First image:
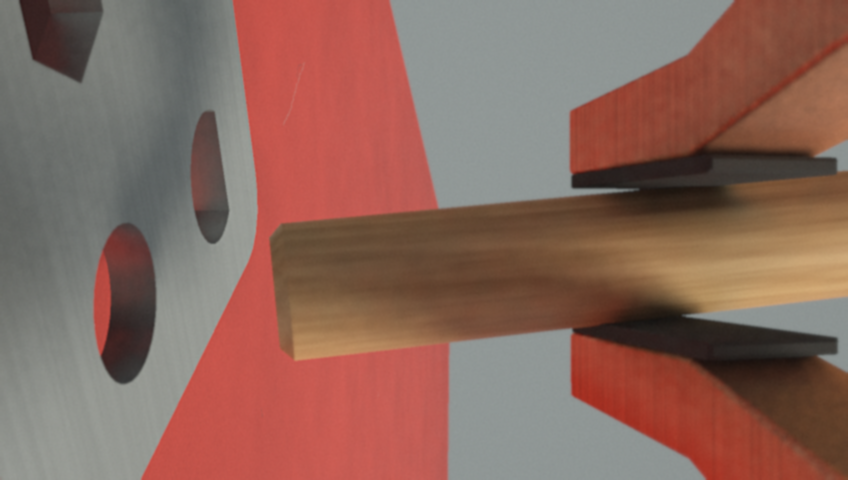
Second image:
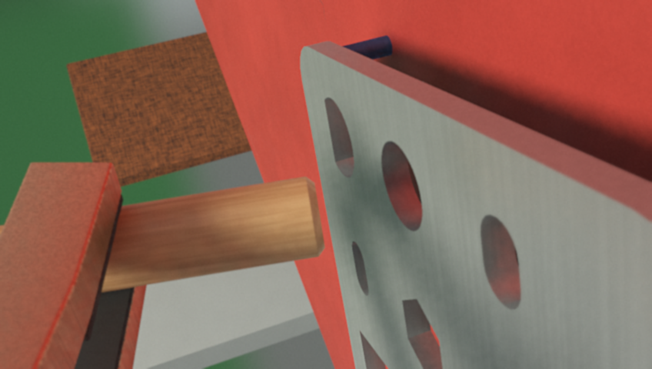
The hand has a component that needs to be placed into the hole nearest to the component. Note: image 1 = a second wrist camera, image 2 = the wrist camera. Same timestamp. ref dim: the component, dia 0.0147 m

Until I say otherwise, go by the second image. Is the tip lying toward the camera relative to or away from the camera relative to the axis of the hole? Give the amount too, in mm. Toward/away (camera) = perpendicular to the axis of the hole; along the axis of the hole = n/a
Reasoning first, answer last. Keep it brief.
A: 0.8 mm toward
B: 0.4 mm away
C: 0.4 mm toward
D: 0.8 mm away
The second image: tip at (319, 215), hole at (400, 186)
The first image: tip at (274, 293), hole at (127, 303)
Let g be the gap along the axis, d the offset away from the second image's camera, and s the offset downward in the second image
s ≈ 0.8 mm
In the second image it looks 15.4 mm out along the axis: 0.94 g + 0.34 d = 15.4
In the first image it looks -1.1 mm across the axis (down is positive): -0.83 d - 0.56 s = -1.1
Solving: g = 16.1 mm, d = 0.8 mm
Answer: D
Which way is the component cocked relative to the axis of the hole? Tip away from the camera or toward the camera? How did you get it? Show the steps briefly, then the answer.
If it were straight, the component would be seen about 77° from end-on
It's seen about 90° from end-on
Its back end leans 90 - 77 = 13° away from the camera, so its tip points toward the camera
Answer: toward
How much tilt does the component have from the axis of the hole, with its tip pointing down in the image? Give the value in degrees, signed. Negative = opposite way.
8
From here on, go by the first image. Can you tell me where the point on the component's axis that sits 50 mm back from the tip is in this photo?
(715, 246)
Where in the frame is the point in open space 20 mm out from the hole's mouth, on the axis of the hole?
(310, 303)
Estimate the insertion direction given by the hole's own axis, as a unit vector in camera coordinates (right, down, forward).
[-1.00, 0.00, 0.08]
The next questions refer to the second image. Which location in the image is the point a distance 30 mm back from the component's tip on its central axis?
(154, 242)
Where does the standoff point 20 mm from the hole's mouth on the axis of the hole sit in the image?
(299, 217)
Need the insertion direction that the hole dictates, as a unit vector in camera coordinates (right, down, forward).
[0.93, -0.27, 0.24]
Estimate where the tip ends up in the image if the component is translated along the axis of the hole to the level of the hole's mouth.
(400, 190)
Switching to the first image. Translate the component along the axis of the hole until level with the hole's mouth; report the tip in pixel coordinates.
(127, 293)
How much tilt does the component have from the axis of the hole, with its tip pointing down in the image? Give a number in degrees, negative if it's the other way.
6
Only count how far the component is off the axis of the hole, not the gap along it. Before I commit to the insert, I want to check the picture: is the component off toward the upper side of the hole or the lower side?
It's off toward the upper side in the picture.
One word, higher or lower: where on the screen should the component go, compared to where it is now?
lower
